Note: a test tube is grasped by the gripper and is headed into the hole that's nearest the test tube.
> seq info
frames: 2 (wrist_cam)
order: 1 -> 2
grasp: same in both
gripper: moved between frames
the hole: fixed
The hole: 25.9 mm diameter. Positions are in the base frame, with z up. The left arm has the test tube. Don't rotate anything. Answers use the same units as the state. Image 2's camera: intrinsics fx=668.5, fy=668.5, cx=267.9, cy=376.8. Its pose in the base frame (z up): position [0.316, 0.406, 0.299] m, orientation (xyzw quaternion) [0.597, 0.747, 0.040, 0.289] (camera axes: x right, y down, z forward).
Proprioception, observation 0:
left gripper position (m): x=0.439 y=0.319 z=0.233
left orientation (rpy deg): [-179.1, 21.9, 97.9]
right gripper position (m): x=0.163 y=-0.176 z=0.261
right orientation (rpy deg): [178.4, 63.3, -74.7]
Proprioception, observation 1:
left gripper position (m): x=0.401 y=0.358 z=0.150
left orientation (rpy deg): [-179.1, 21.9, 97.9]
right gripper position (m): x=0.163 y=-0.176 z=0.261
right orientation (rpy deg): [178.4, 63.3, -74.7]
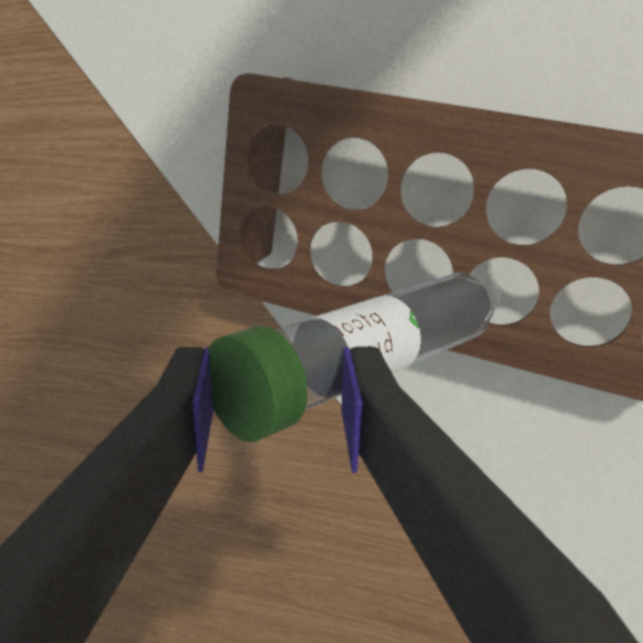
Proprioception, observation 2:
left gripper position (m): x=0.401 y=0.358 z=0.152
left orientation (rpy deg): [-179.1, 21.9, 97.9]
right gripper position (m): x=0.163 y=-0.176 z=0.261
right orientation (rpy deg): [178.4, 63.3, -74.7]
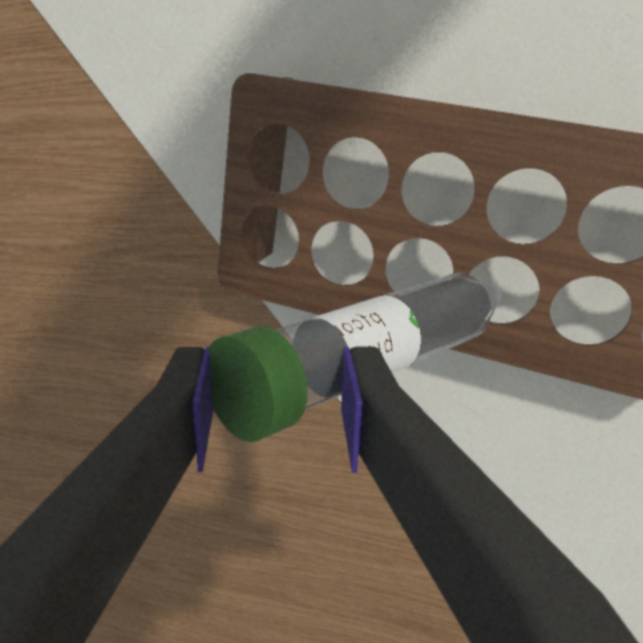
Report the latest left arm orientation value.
[-179.1, 21.9, 97.9]
